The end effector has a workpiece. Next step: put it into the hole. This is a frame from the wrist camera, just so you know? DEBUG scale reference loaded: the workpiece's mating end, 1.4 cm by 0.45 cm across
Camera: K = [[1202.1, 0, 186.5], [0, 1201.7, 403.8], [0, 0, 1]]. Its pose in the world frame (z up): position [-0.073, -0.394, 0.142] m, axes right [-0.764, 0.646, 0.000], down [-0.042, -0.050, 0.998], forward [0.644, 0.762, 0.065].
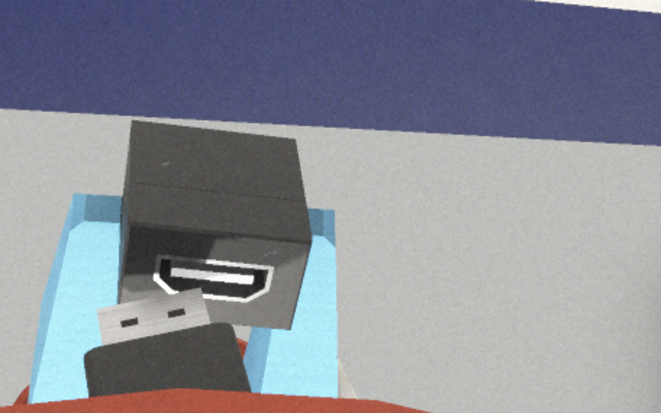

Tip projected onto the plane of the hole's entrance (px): (151, 287)

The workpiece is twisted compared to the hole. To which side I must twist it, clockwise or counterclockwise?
Clockwise

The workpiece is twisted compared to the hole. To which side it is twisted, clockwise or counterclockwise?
Counterclockwise
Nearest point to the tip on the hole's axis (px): (213, 302)

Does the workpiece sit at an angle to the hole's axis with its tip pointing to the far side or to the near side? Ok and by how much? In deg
3 degrees to the near side

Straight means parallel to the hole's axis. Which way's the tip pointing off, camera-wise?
Toward the camera.

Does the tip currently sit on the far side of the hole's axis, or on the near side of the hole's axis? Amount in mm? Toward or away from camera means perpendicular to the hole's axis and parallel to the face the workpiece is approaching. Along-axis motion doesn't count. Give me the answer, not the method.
1.1 mm to the far side

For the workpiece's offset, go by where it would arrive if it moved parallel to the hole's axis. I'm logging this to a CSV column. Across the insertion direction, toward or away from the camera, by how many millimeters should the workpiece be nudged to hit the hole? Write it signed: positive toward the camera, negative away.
1.1

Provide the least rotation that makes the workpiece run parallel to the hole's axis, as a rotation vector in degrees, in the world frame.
[5, 2, 7]

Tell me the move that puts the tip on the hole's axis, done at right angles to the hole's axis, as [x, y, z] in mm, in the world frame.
[-6.7, 4.9, -1.0]

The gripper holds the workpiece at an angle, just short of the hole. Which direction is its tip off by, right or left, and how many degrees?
Left, 8 degrees

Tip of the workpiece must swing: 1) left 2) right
2
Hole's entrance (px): (212, 279)

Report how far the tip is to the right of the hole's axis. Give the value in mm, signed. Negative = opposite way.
-8.3

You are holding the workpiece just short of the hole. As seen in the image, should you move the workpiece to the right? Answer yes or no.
Yes
